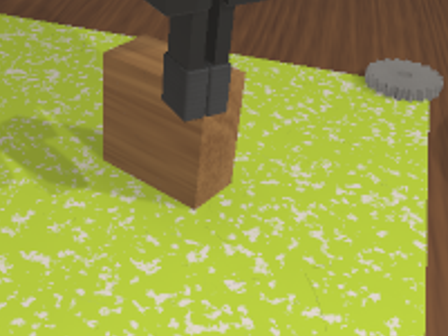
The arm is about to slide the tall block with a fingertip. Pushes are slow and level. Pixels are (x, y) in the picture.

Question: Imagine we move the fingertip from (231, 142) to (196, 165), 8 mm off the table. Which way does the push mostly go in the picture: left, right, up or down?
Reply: left

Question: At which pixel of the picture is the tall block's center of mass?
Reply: (168, 119)

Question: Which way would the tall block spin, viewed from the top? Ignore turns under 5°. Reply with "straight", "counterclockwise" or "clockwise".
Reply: clockwise
